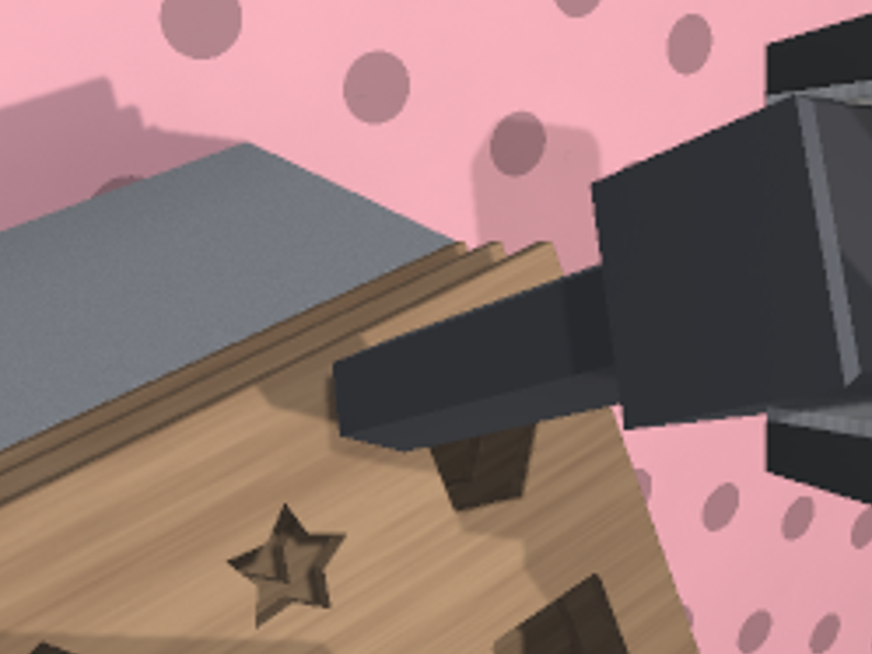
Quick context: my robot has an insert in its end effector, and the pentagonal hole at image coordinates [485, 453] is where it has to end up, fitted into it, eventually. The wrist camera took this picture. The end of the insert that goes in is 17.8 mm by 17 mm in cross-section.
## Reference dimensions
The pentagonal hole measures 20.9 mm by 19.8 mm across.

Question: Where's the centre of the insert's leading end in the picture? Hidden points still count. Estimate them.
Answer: (378, 396)
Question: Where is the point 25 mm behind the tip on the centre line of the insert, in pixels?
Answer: (465, 371)
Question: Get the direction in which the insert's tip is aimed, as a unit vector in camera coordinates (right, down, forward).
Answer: [-0.65, 0.23, 0.72]
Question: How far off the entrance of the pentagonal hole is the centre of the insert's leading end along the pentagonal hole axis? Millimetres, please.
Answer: 10.0 mm
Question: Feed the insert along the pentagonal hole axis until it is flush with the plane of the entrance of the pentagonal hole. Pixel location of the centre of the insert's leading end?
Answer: (352, 390)
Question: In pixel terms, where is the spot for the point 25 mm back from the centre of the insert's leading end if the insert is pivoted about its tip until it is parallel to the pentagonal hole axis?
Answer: (453, 414)
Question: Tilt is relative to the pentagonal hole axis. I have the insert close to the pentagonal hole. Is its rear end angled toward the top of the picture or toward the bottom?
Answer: Top
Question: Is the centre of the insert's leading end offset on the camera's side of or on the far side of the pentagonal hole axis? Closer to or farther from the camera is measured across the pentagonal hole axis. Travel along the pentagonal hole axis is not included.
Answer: Camera's side
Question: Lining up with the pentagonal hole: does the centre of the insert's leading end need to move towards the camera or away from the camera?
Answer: Away
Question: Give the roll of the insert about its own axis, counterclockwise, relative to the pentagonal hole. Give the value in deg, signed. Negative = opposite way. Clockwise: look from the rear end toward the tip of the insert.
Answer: -23
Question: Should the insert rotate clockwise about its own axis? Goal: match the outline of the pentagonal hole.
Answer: No
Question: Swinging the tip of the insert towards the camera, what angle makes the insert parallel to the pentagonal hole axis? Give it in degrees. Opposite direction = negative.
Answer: -1
